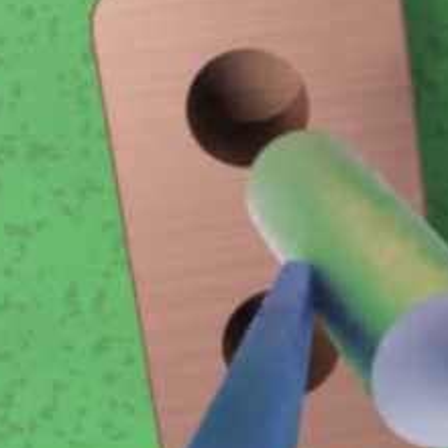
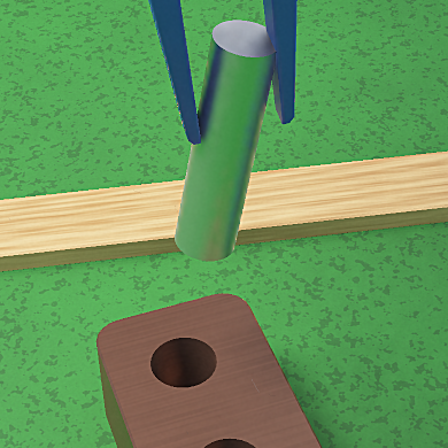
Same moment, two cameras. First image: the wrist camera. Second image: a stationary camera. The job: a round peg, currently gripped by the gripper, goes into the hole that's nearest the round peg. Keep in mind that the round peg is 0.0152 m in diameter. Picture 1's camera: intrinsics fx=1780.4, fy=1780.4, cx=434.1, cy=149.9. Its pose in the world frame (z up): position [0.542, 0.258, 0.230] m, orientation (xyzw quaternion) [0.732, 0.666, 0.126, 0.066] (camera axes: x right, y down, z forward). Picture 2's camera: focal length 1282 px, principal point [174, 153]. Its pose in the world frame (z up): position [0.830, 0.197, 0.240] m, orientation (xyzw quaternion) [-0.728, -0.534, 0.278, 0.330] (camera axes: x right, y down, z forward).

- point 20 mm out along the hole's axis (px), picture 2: [180, 309]
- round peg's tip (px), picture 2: [204, 240]
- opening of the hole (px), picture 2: [183, 362]
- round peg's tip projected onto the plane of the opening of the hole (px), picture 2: [210, 356]
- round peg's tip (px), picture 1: [307, 189]
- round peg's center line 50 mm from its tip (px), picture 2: [238, 73]
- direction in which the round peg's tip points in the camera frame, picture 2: [-0.14, 0.79, 0.59]
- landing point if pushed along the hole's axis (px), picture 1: [299, 105]
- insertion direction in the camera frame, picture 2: [0.05, 0.78, 0.63]

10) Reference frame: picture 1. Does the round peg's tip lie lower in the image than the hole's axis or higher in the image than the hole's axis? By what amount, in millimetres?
higher, 0.3 mm
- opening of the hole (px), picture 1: [247, 108]
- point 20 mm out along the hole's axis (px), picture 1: [246, 145]

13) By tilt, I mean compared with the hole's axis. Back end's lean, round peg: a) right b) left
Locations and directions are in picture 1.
a

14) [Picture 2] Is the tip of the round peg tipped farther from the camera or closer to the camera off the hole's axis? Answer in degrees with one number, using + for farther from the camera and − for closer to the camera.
-2

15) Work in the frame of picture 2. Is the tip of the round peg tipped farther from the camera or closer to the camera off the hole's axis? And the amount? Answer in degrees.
closer, 2°
